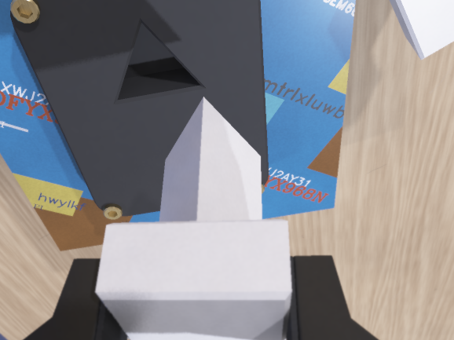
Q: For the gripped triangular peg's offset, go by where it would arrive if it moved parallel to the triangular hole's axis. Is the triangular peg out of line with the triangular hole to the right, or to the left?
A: right

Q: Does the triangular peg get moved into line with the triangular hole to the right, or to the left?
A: left

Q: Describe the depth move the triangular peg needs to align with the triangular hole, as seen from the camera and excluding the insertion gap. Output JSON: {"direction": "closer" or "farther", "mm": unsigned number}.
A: {"direction": "farther", "mm": 2}

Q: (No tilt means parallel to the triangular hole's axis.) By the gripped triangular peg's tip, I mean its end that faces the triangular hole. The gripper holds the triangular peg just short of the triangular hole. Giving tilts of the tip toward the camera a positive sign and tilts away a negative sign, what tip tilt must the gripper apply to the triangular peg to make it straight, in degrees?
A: -9°

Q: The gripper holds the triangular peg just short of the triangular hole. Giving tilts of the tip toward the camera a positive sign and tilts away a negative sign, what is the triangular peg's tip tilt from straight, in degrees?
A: +9°

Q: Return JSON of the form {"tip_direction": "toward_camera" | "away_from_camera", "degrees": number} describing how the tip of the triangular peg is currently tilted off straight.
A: {"tip_direction": "toward_camera", "degrees": 9}

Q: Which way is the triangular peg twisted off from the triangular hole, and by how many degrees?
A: Clockwise, 2°

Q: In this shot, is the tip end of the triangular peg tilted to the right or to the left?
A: It's tilted to the right.
